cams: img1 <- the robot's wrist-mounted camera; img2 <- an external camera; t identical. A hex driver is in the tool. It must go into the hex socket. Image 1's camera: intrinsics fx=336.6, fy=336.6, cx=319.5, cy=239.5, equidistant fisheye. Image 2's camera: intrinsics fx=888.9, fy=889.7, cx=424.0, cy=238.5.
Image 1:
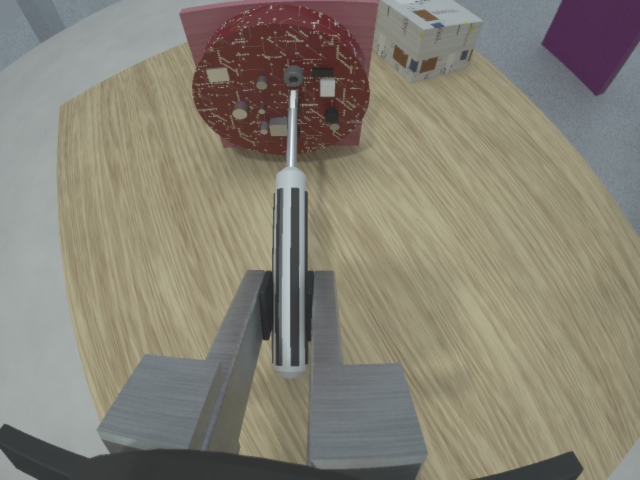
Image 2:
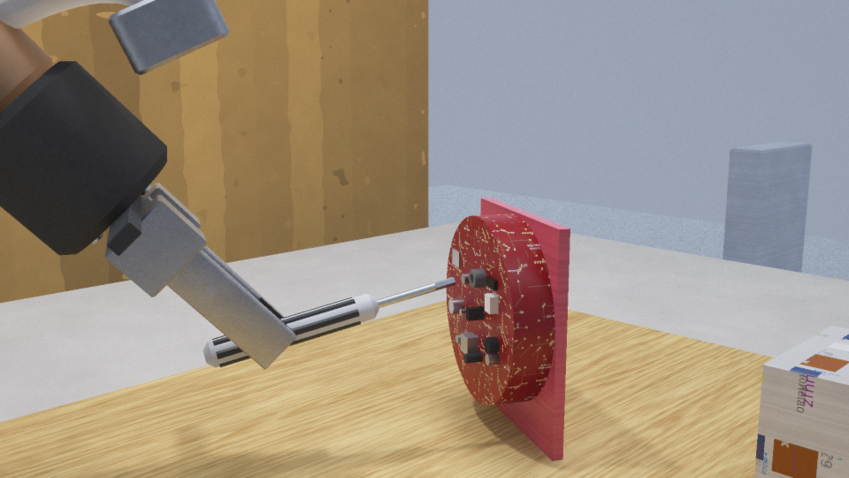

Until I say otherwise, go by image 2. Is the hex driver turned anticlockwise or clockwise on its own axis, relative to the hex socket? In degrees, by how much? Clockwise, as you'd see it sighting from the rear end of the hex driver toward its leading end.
Hard to tell from this view: somewhere between 7° clockwise and 21° anticlockwise. A closer look or another angle would help.
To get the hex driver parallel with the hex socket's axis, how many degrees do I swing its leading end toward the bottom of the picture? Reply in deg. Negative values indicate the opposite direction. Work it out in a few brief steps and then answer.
Leading end at (454,280)
50 mm back along its center line: (352,311)
If it were straight, that would be at (349,288)
The difference has a component of 23.1 px toward the bottom of the picture
At about 2.22 px/mm, that's 23.1 / 2.22 = 10.4 mm
Its rear end leans asin(10.4 / 50) = 12° that way, so its leading end points toward the top of the picture
So: +12
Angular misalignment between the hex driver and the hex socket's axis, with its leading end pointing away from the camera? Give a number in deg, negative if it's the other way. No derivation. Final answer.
-3
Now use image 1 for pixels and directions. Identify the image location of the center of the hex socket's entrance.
(293,80)
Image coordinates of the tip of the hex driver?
(293,92)
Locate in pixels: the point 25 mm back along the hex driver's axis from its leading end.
(291,140)
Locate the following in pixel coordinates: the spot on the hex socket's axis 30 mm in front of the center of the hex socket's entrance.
(289,125)
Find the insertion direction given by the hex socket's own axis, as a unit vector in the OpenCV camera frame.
[0.00, -0.91, 0.41]
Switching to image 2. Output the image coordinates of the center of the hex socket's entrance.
(471,278)
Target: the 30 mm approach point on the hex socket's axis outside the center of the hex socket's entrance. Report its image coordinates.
(410,283)
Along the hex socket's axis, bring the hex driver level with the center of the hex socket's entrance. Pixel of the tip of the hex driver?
(472,279)
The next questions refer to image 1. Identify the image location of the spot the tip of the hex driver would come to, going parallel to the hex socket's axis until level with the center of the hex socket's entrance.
(294,80)
